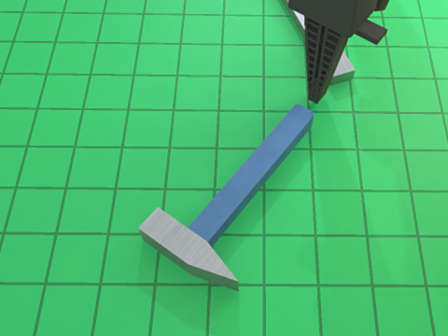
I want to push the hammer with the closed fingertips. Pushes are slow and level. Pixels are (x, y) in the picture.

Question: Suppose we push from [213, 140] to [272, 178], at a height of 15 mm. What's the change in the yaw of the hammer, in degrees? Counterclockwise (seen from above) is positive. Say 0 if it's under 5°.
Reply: -21
